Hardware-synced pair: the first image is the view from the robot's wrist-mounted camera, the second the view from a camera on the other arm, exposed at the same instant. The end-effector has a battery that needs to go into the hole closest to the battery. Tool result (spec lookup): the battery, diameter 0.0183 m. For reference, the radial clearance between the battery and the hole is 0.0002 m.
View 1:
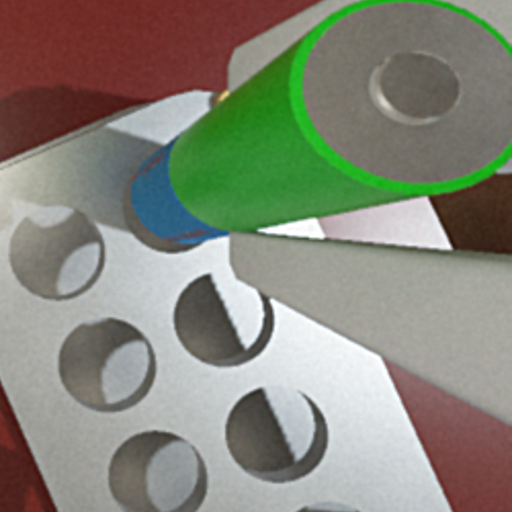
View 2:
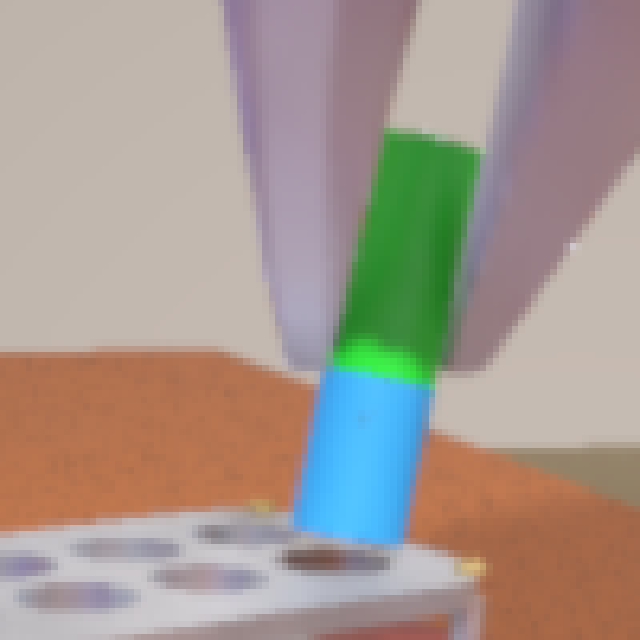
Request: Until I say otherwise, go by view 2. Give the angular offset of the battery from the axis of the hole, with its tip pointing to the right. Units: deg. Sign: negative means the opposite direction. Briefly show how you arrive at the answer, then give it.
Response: Tip at [346, 538]
50 mm back along its center line: [409, 232]
If it were straight, that would be at [361, 225]
The difference has a component of 49.2 px to the right
At about 6.35 px/mm, that's 49.2 / 6.35 = 7.7 mm
Its rear end leans asin(7.7 / 50) = 9° that way, so its tip points to the left
Answer: -9

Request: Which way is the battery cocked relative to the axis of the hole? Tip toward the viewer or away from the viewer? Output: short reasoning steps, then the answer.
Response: If it were straight, the battery would be seen about 78° from end-on
It's seen about 87° from end-on
Its rear end leans 87 - 78 = 9° away from the viewer, so its tip points toward the viewer
Answer: Toward
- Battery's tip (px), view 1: [182, 195]
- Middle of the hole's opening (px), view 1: [172, 205]
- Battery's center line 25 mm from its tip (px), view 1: [233, 171]
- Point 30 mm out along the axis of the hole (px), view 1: [257, 219]
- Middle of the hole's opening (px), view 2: [331, 560]
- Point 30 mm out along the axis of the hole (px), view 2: [340, 374]
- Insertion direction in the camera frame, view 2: [-0.07, 0.96, 0.28]
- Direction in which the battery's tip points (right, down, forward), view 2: [-0.20, 0.97, 0.11]
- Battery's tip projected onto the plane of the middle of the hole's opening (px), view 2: [345, 561]
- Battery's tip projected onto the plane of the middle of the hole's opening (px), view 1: [173, 194]
